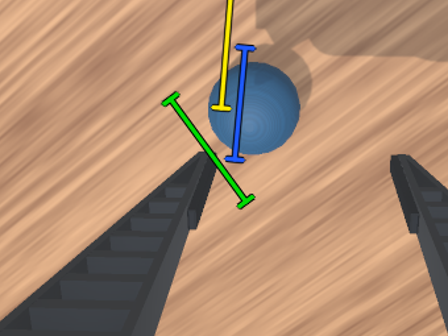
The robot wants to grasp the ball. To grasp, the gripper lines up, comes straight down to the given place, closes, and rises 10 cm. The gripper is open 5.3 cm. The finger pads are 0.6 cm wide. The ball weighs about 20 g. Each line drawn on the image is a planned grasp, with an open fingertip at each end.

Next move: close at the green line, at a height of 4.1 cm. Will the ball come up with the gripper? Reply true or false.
false
